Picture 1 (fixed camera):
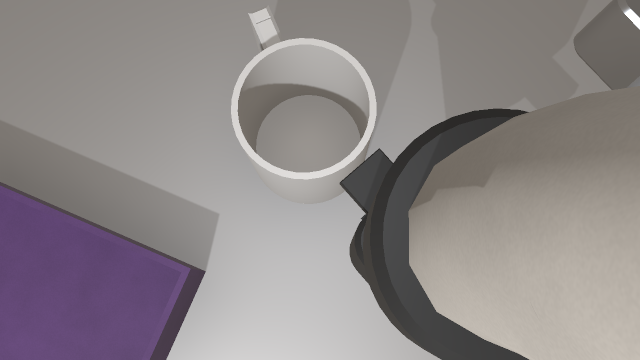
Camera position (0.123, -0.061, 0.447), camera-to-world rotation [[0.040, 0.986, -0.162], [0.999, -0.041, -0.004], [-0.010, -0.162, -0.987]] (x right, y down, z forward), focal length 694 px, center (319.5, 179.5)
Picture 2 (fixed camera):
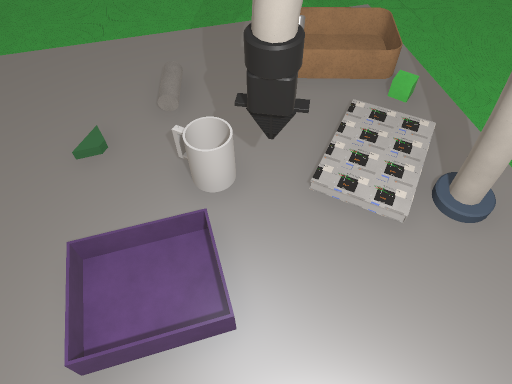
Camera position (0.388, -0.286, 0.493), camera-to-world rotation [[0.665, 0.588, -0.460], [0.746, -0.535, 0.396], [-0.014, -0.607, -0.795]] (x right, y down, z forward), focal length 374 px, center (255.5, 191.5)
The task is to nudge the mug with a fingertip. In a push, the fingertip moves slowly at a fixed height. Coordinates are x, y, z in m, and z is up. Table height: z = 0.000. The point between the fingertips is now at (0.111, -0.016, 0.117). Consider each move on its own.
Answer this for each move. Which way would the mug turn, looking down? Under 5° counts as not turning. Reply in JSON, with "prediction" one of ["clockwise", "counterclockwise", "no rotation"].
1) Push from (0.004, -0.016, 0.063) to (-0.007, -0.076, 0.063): {"prediction": "counterclockwise"}
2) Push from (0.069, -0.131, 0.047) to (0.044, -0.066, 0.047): {"prediction": "counterclockwise"}
